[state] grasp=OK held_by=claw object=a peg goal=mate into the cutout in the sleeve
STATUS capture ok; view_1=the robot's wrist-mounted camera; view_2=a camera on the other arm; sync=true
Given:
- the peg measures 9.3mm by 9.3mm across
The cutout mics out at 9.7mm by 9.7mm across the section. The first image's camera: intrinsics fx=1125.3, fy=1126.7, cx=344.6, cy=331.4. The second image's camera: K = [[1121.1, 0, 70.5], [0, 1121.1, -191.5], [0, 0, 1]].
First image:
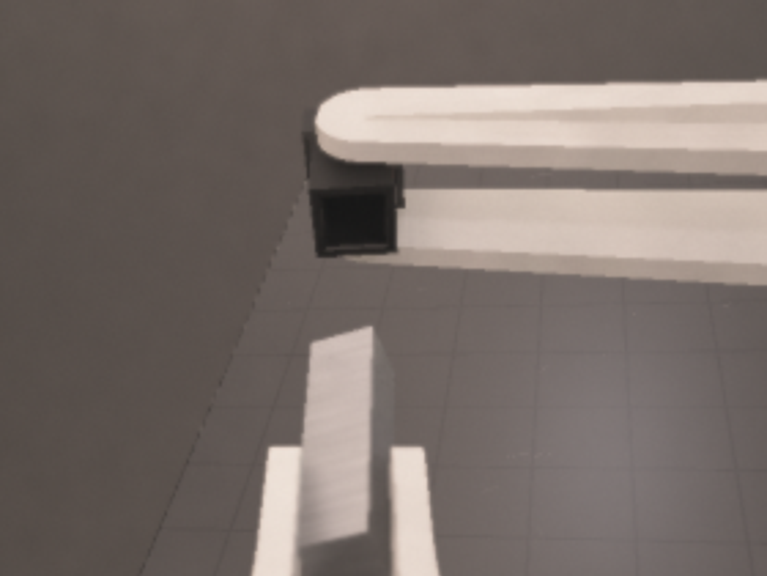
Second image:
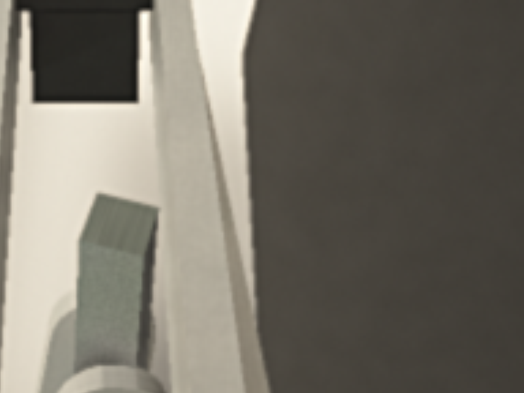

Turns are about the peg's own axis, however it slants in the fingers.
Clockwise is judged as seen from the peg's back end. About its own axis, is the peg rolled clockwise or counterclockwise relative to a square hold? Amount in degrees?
counterclockwise, 21.2 deg
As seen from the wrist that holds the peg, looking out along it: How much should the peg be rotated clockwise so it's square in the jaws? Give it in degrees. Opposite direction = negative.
21.2
